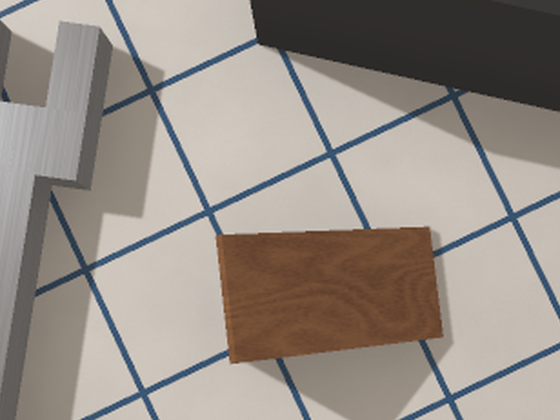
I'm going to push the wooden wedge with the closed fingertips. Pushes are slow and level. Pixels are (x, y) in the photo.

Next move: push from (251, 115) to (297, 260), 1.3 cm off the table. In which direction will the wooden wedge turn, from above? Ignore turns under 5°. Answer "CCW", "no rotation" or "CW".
no rotation
